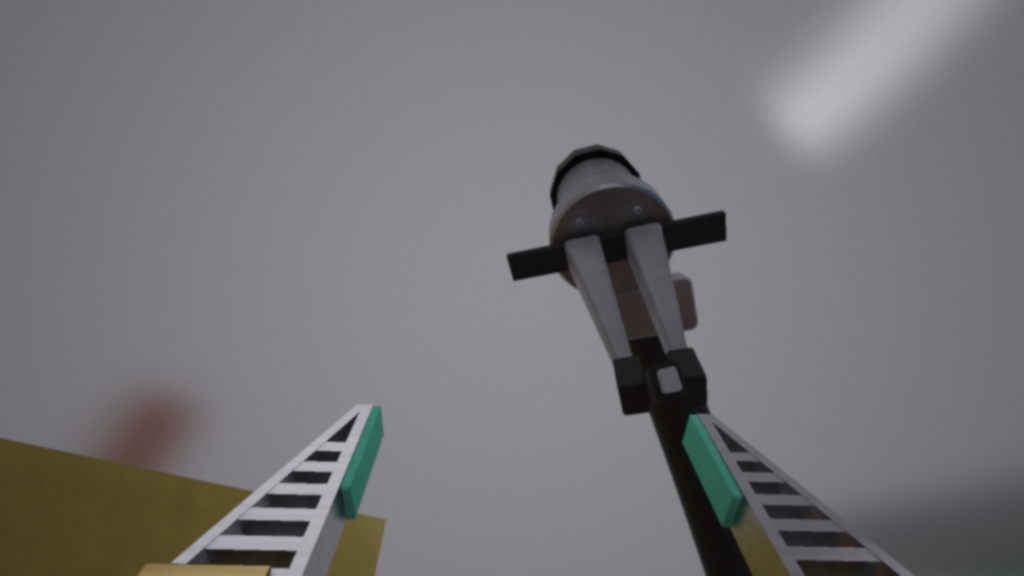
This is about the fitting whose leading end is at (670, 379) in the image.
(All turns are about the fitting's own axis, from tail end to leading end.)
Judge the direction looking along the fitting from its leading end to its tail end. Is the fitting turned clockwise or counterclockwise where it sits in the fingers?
Counterclockwise

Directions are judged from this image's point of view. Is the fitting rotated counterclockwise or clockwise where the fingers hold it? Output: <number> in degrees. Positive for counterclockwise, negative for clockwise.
4.3
